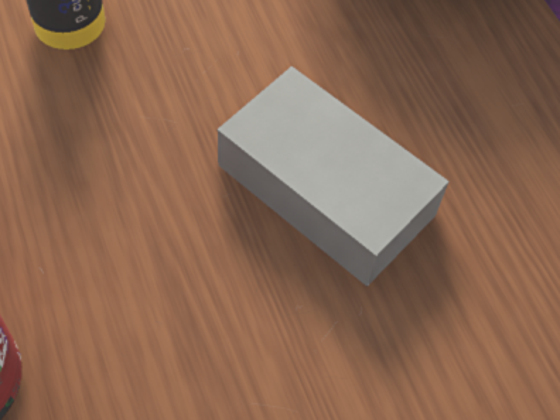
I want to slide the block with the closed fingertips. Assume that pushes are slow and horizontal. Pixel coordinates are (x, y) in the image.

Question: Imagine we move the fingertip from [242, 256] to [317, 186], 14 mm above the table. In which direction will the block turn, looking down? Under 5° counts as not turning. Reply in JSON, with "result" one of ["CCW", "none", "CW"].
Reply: {"result": "none"}
